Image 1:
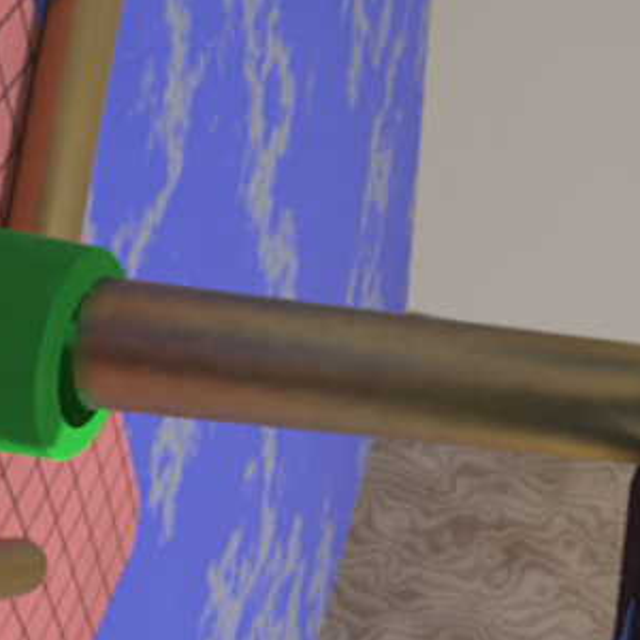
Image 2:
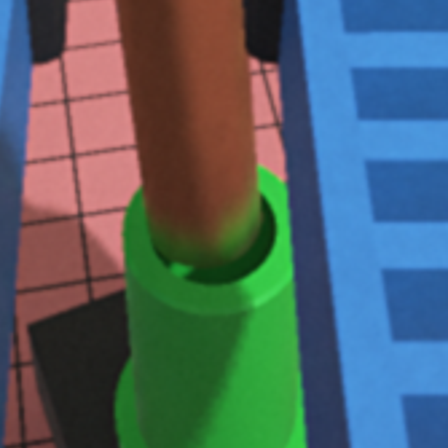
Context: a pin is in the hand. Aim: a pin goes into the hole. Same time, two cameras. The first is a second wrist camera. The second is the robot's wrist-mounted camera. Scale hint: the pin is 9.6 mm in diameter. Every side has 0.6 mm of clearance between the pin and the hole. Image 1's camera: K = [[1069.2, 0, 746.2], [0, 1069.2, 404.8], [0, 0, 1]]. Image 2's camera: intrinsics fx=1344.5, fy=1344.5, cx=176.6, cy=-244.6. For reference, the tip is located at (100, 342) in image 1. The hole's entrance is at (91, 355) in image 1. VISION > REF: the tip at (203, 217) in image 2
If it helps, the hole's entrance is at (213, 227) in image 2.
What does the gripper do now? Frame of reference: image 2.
Tilt the pin's rear end 3° right and 2° closer to the camera, pivoting on its tip. Move the pin 0.8 mm right and 0.6 mm closer to the camera. Then slide it straight in.
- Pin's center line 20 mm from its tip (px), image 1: (392, 376)
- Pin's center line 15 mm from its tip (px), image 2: (190, 96)
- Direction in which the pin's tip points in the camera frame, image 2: [0.08, 0.82, 0.57]
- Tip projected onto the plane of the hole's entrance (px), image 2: (203, 220)
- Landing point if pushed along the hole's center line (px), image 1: (93, 341)
